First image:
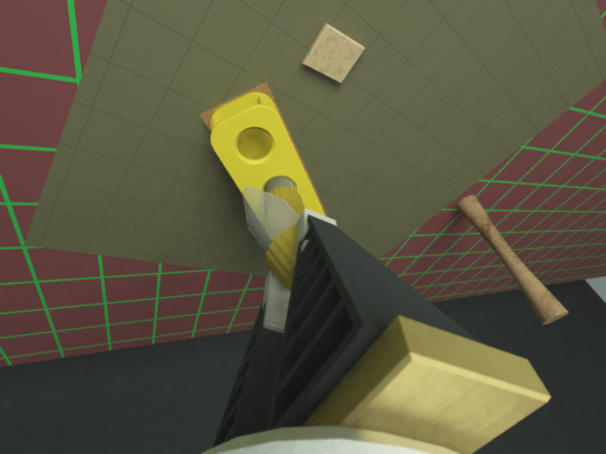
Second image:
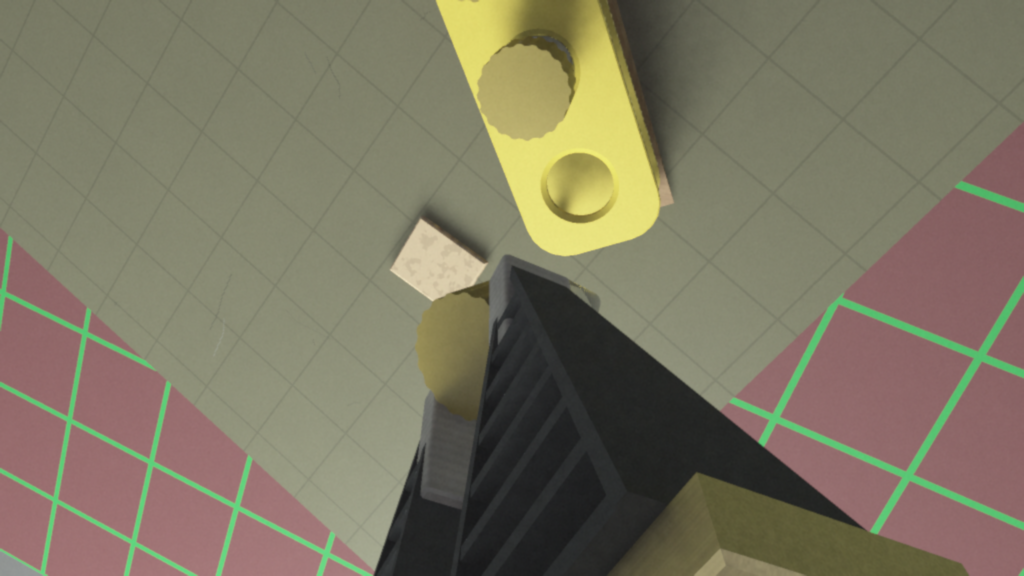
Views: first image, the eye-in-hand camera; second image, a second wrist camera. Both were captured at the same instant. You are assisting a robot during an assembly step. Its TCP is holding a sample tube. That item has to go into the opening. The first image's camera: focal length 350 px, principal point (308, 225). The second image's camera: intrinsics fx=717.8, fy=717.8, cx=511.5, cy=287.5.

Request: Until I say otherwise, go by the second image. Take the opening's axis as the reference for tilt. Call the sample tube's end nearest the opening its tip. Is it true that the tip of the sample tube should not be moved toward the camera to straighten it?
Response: No
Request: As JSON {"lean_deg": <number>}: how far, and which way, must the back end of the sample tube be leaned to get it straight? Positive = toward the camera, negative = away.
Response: {"lean_deg": -9.1}
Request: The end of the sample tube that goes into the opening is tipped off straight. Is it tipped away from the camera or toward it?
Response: away
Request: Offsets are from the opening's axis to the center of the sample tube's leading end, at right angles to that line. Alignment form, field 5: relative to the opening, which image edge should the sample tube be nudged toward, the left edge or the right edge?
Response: Left edge
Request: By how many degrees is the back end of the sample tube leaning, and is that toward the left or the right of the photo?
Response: 25.2°, toward the left.
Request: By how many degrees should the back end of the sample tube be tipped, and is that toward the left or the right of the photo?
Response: 25.2°, toward the right.
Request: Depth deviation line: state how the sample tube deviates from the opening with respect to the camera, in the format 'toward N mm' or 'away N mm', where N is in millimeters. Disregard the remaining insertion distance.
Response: away 5.5 mm
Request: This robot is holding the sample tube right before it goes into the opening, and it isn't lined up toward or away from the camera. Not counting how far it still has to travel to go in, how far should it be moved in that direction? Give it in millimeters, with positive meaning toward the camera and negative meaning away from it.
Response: +5.5 mm
